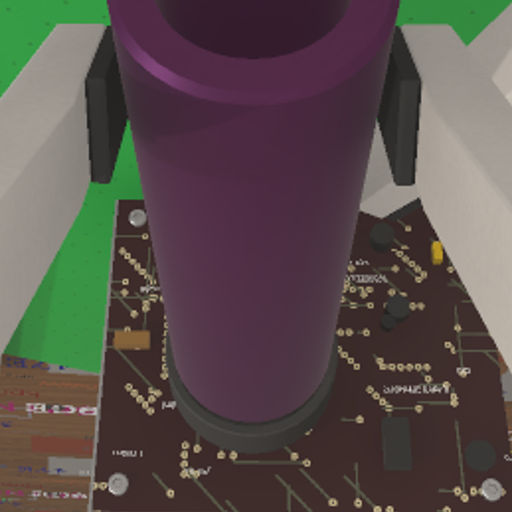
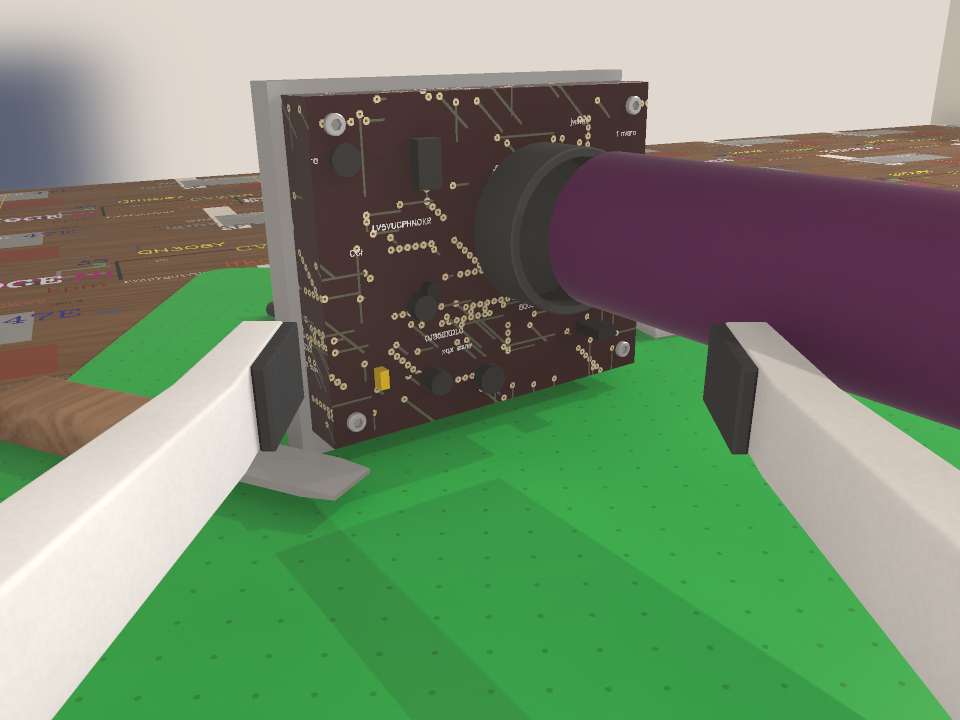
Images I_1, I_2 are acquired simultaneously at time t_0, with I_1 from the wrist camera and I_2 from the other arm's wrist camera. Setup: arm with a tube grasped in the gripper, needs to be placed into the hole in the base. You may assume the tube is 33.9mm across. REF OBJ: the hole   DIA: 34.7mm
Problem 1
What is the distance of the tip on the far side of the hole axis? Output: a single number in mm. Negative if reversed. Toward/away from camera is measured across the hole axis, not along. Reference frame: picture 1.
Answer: -2
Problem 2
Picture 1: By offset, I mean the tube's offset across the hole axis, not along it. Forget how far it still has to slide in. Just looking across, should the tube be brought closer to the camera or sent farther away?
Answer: farther away
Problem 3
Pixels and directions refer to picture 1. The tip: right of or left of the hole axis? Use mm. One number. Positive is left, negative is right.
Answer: 0
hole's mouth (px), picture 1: [251, 346]
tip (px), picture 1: [251, 341]
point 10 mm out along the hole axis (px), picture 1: [251, 330]
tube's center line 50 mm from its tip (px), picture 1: [251, 241]
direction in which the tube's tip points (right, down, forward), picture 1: [0.02, 0.57, 0.82]
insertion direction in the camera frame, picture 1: [0.02, 0.57, 0.82]
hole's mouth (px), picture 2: [579, 233]
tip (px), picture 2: [608, 230]
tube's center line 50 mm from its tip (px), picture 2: [807, 275]
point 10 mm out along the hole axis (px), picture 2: [609, 240]
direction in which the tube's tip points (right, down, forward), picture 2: [-0.57, -0.28, 0.78]
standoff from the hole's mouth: 10 mm
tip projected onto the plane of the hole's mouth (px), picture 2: [579, 224]
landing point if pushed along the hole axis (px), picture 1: [251, 356]
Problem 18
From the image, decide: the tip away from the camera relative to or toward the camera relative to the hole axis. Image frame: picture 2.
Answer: toward
